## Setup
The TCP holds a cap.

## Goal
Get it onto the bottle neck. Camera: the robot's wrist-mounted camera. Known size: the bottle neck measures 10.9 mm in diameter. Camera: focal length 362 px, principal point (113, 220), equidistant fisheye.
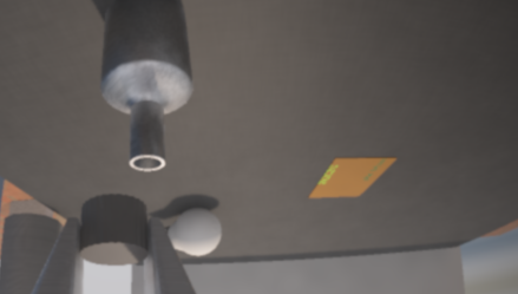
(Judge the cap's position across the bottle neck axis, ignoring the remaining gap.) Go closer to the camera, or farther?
Farther.

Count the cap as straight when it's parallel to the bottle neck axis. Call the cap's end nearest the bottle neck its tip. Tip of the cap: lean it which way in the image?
Right

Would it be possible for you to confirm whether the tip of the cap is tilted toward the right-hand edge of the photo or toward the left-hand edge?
It is tilted toward the left-hand edge.

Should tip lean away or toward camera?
toward
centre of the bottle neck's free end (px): (147, 163)
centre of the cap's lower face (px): (114, 209)
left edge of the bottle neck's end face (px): (129, 163)
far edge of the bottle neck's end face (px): (146, 170)
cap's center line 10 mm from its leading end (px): (114, 247)
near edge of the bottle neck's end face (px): (148, 155)
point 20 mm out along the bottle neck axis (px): (147, 227)
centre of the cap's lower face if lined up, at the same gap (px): (147, 225)
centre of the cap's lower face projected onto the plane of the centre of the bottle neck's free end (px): (116, 139)
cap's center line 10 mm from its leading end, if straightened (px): (112, 249)
